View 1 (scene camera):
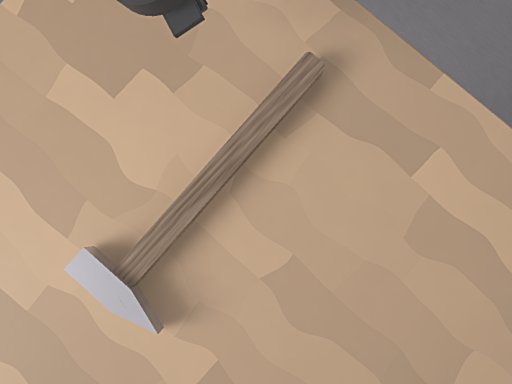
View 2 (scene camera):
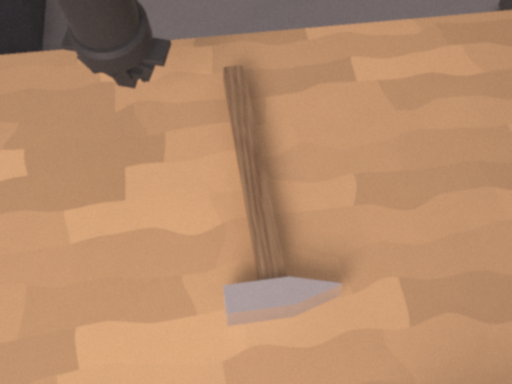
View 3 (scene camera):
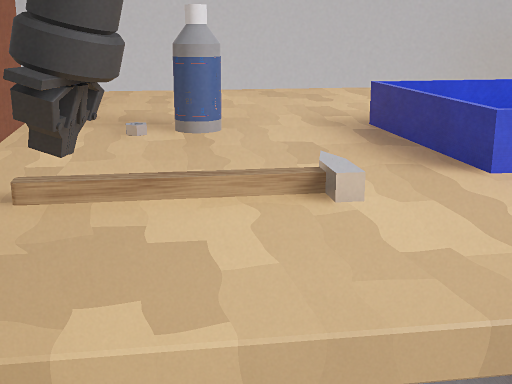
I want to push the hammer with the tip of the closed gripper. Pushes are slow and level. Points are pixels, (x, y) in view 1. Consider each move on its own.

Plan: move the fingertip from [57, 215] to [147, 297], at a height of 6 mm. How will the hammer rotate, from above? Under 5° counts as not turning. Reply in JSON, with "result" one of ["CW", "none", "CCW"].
{"result": "CCW"}

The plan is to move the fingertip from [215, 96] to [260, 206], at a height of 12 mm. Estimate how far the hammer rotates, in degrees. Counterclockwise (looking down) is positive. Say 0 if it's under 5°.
-31

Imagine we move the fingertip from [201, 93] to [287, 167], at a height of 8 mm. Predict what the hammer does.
It slides, and turns clockwise by about 25° (seen from above).

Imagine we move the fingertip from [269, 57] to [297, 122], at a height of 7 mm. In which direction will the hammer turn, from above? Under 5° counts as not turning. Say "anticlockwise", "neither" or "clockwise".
clockwise

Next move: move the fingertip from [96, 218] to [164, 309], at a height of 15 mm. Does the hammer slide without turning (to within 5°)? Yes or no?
No
